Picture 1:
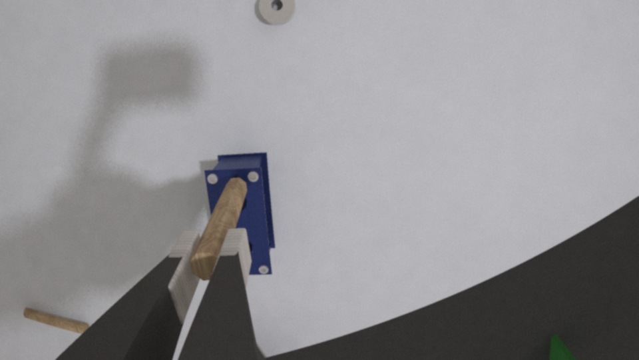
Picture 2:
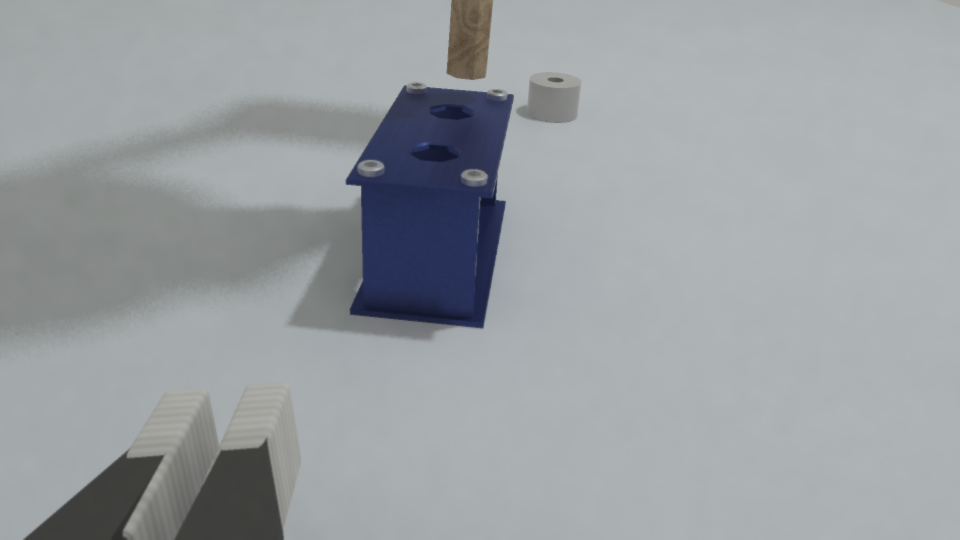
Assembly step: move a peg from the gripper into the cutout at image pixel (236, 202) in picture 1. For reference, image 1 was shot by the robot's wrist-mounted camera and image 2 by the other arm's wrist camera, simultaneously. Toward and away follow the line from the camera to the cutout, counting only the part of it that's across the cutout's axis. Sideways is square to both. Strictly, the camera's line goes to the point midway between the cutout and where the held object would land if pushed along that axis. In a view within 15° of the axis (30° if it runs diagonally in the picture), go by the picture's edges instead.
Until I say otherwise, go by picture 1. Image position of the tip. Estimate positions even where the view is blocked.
(236, 187)
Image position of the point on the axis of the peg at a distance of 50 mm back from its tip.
(223, 219)
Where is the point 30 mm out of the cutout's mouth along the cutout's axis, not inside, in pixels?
(228, 221)
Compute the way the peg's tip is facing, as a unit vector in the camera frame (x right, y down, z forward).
[-0.08, -0.31, 0.95]
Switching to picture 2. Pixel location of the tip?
(466, 73)
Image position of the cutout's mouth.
(451, 111)
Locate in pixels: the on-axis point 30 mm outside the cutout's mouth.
(454, 16)
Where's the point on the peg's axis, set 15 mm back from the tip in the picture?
(470, 27)
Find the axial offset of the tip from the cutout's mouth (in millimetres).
8.7 mm
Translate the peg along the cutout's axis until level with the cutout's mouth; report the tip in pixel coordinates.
(465, 99)
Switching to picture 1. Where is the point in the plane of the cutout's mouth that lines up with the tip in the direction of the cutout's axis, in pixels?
(238, 183)
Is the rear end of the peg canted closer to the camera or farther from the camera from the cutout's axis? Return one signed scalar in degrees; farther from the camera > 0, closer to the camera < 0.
-1
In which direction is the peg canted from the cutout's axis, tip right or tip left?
Left
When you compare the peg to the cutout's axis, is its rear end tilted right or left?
Right
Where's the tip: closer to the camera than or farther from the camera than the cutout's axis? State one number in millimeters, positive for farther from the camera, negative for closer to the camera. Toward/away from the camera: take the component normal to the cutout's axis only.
-13.4
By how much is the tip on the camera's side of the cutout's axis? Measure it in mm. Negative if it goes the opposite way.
+13.4
